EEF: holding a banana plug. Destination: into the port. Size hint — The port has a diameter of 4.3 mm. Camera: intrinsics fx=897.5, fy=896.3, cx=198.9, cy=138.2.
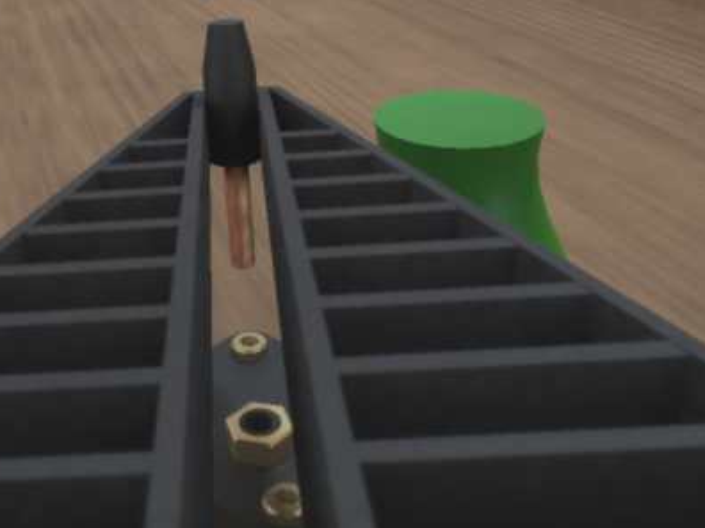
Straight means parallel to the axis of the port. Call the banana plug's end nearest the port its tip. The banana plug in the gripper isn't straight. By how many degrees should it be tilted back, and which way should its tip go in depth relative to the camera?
5°, tip away from the camera
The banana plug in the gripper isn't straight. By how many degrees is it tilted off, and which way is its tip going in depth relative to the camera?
5°, tip toward the camera
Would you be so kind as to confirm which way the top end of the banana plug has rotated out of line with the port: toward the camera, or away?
Away
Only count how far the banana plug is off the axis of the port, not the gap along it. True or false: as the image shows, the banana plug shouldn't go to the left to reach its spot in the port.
True
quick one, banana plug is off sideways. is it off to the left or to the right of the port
to the left
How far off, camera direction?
20.6 mm too far from the camera.
